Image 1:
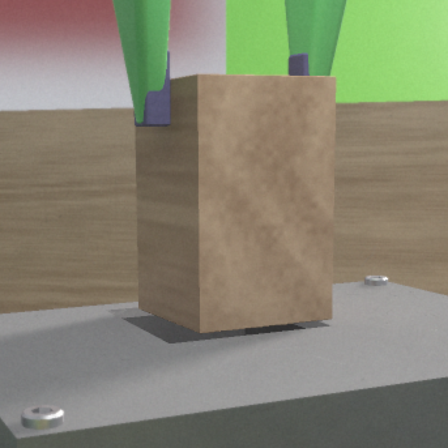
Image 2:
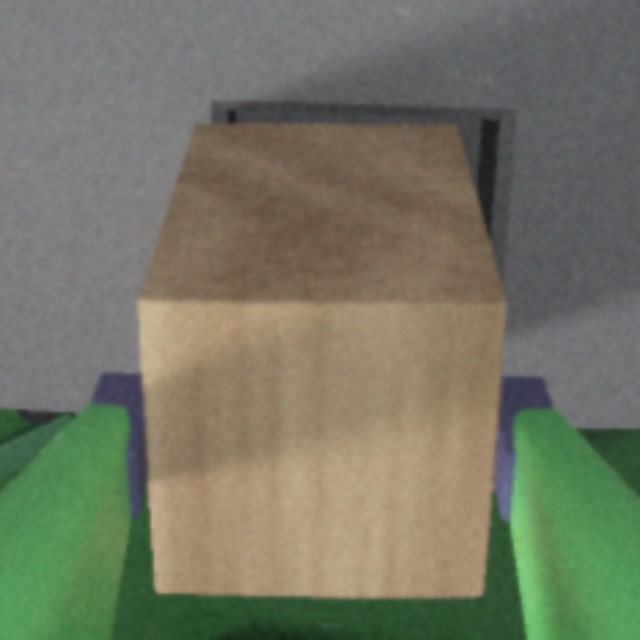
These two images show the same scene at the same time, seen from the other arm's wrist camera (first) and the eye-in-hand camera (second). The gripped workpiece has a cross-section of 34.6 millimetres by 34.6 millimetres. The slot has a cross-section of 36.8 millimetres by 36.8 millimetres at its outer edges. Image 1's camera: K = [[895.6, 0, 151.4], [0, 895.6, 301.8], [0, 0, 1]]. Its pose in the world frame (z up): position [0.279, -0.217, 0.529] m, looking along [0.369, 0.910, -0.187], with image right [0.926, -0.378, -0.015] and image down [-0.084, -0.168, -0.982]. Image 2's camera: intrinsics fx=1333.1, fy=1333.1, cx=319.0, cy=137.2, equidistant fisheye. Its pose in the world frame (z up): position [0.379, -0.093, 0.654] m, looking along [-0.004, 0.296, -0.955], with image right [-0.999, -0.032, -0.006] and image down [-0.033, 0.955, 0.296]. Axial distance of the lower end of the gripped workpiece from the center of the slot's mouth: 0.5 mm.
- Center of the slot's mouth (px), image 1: [213, 317]
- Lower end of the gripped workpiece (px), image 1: [231, 314]
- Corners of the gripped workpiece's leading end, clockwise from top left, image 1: [138, 309], [257, 298], [332, 319], [199, 333]
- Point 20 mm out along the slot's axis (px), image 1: [213, 235]
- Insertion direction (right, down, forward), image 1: [0.01, 0.98, 0.19]
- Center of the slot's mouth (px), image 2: [358, 247]
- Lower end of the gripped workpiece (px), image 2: [325, 244]
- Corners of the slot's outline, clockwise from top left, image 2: [226, 114], [501, 123], [481, 369], [224, 362]
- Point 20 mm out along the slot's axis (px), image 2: [362, 307]
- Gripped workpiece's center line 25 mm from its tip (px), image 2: [323, 325]
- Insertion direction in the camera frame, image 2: [0.01, -0.30, 0.96]
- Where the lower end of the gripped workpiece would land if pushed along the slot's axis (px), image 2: [325, 243]
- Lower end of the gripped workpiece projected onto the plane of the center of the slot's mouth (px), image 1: [231, 316]
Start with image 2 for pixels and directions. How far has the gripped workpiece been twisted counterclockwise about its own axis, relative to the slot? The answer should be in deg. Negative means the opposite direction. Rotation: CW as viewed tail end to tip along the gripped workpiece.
1
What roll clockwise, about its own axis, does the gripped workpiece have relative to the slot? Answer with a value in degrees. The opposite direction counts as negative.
-1
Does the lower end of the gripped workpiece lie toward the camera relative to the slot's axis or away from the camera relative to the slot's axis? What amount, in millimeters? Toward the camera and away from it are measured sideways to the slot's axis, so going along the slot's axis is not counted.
Toward, 1 mm
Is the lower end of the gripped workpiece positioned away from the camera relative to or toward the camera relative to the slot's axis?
Toward
